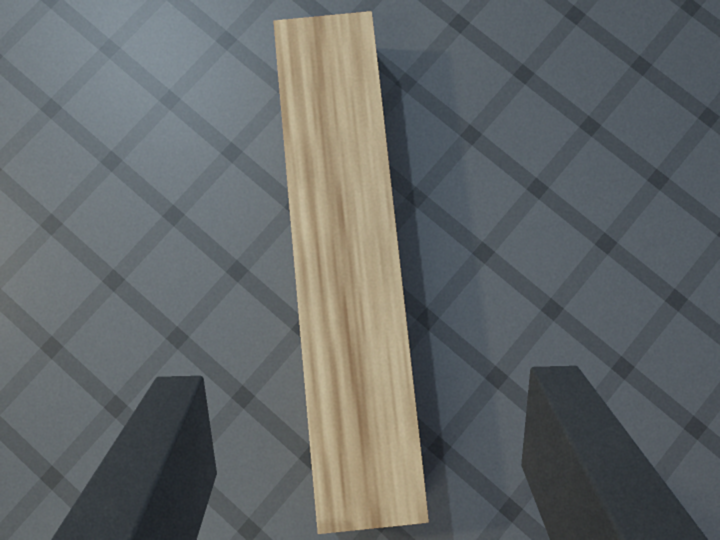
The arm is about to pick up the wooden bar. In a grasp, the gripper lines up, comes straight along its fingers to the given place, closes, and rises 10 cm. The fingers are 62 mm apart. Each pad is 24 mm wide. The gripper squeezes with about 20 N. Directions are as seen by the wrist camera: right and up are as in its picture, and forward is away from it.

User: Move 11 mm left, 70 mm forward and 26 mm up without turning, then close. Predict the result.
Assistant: It's held firmly, and lifts cleanly.
